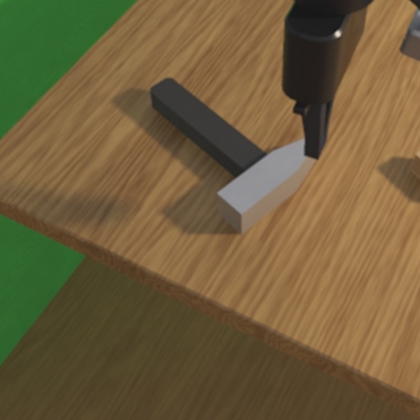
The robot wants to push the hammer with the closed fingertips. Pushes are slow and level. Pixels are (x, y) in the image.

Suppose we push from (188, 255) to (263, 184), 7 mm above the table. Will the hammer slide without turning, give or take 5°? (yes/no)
yes
